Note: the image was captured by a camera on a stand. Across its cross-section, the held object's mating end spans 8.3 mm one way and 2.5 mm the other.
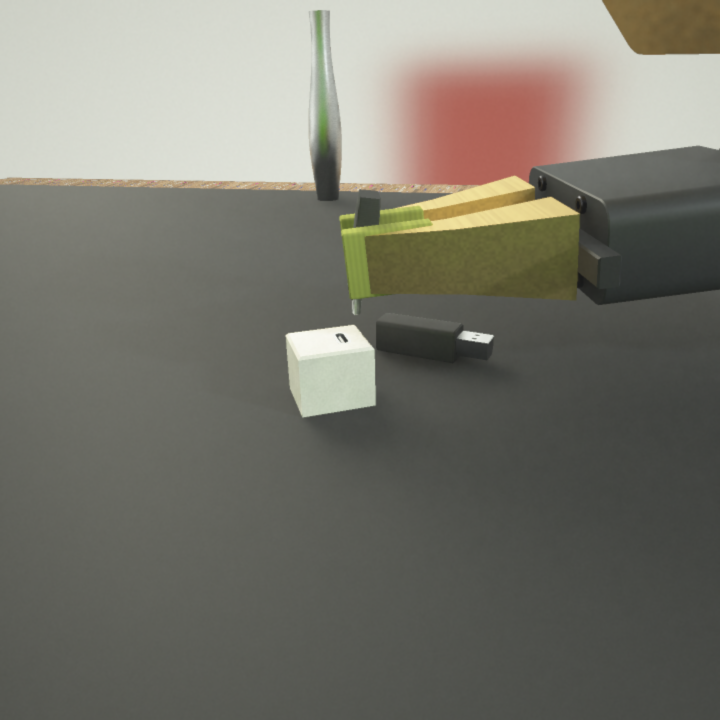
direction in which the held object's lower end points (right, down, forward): [-0.11, 0.87, 0.48]
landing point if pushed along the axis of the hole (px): (356, 332)
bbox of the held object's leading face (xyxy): [351, 304, 360, 315]
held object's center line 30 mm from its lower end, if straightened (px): (352, 217)
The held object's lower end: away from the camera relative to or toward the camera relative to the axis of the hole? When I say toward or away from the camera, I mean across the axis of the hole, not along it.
away
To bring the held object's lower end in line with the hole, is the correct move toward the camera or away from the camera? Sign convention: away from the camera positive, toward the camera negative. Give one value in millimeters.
-4.0
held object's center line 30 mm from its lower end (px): (366, 219)
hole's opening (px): (341, 338)
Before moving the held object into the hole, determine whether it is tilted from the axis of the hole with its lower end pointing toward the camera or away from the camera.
away
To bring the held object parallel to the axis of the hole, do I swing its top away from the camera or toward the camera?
away
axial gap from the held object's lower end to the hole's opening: 8.1 mm
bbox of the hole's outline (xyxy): [335, 333, 348, 343]
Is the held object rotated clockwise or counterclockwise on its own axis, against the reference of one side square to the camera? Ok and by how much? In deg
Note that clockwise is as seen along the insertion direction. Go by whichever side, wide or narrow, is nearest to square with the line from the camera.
counterclockwise, 5°
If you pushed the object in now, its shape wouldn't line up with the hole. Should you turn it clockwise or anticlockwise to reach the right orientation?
Turn it anticlockwise.
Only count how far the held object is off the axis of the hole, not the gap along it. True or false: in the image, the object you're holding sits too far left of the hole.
False
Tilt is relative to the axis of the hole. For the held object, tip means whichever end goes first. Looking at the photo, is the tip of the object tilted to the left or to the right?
To the left.
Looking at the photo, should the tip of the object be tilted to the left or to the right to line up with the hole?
To the right.
